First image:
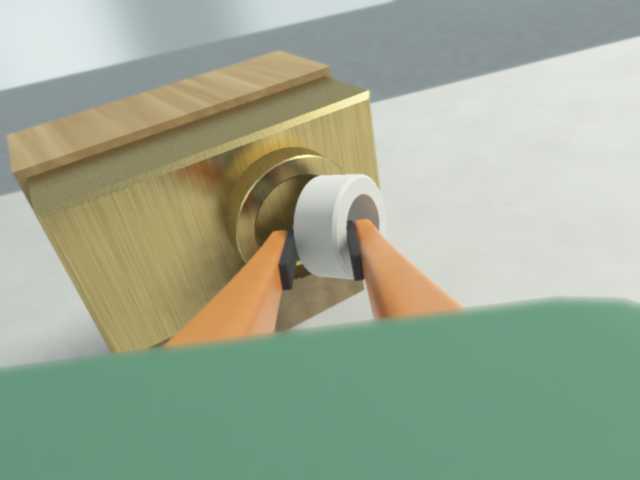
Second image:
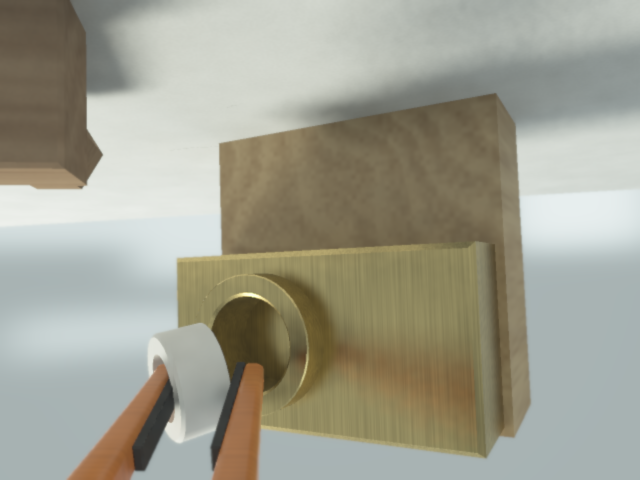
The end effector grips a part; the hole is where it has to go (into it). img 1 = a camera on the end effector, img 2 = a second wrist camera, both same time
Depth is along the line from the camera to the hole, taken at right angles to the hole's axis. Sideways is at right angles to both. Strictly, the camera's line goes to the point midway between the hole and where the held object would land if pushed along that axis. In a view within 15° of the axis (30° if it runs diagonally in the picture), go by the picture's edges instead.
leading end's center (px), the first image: (324, 226)
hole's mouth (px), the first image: (300, 221)
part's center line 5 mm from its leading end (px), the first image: (338, 226)
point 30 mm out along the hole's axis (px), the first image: (347, 260)
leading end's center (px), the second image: (210, 374)
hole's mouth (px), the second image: (246, 345)
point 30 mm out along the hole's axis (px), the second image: (181, 360)
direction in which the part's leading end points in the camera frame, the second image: [0.83, -0.14, 0.54]
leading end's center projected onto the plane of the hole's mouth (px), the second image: (245, 364)
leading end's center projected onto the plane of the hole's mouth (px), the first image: (297, 205)

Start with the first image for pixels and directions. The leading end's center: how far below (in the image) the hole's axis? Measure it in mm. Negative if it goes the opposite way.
-3.7

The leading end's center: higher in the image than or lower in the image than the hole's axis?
higher

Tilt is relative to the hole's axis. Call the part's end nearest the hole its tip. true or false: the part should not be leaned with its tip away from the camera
false

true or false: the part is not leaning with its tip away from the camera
true

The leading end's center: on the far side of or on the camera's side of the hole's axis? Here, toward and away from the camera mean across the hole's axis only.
camera's side

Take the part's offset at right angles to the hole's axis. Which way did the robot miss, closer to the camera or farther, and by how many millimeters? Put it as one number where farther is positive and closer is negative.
-4.9 mm
